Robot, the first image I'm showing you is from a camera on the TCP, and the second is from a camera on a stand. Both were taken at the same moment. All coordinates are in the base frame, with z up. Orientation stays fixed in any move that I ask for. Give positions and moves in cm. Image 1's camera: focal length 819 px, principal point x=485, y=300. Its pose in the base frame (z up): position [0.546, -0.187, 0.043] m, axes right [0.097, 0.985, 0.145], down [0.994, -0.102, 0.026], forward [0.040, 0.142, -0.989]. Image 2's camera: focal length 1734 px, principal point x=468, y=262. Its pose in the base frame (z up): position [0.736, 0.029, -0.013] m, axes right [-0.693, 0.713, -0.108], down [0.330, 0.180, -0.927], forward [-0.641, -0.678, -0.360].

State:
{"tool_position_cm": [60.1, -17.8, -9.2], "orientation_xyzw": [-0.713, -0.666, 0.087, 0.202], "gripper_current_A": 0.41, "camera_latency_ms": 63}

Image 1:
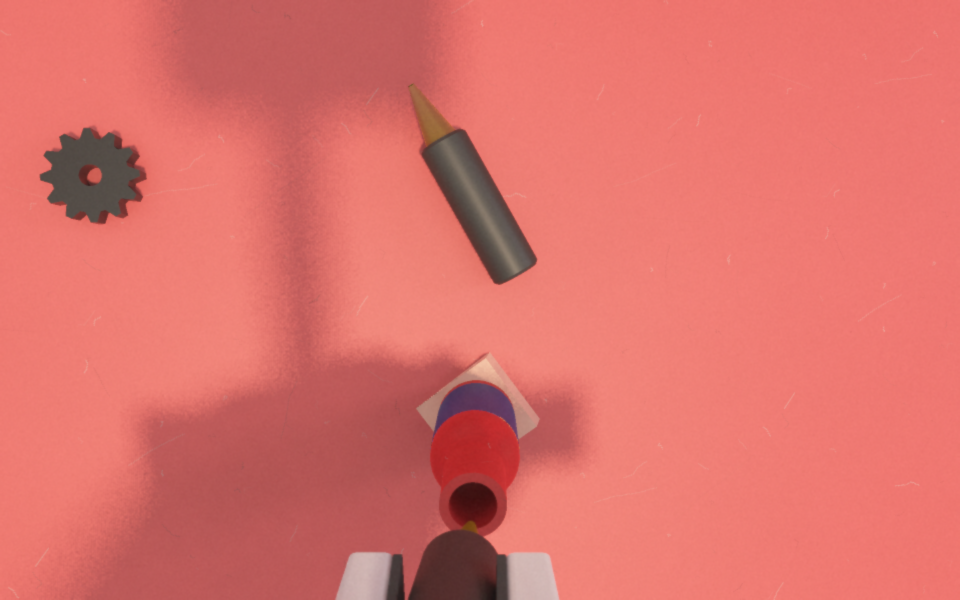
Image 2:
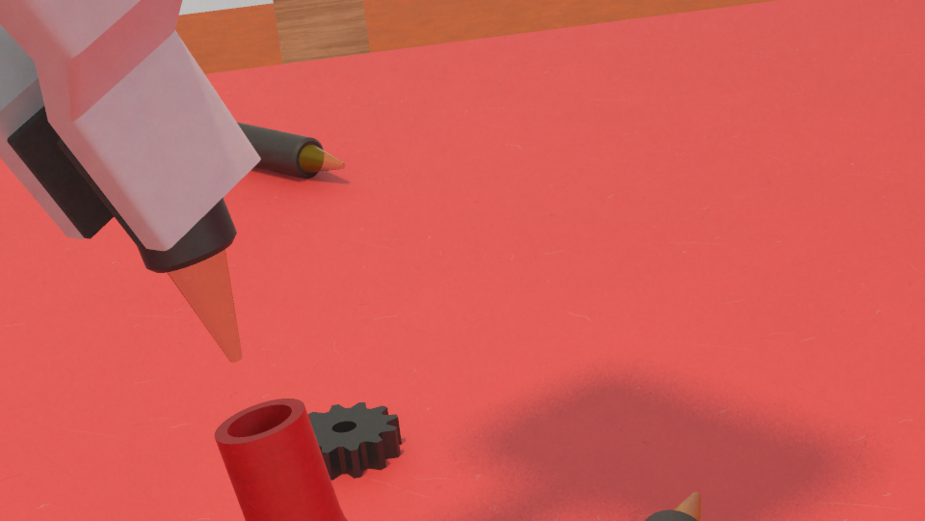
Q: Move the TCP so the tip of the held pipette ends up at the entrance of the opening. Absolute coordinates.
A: [60.0, -17.6, -10.2]
